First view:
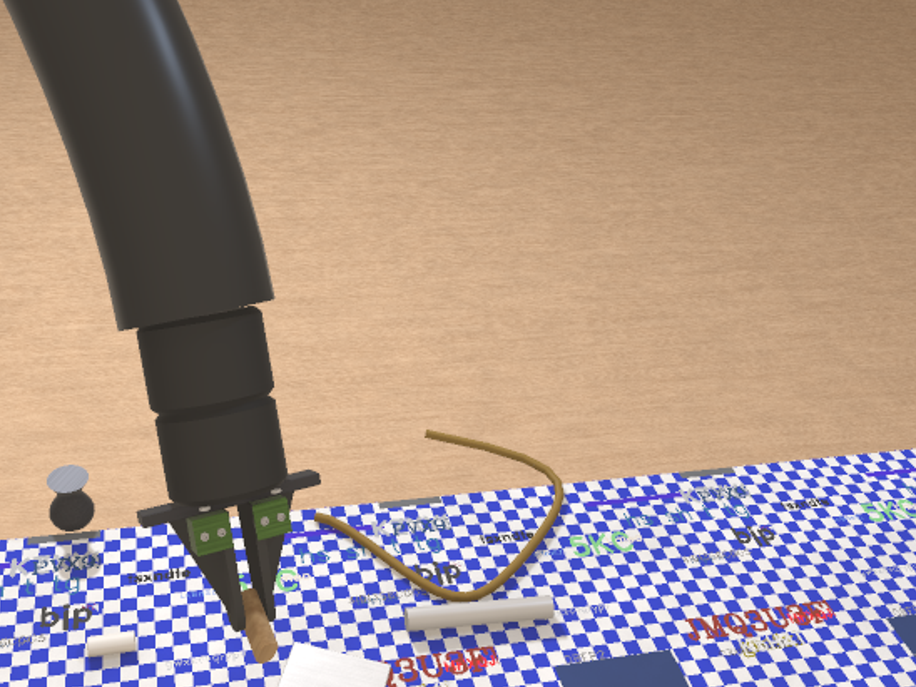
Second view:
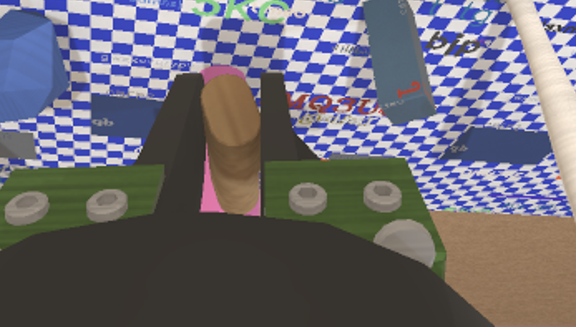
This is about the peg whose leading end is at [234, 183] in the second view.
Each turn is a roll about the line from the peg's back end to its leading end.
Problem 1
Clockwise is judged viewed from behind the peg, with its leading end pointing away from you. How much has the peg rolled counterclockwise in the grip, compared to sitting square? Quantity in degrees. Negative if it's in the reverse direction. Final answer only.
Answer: 20
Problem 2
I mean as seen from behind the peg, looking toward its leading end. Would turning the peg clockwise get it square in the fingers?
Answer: yes
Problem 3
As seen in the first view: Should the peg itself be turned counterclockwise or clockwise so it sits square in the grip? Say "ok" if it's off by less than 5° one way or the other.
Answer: counterclockwise
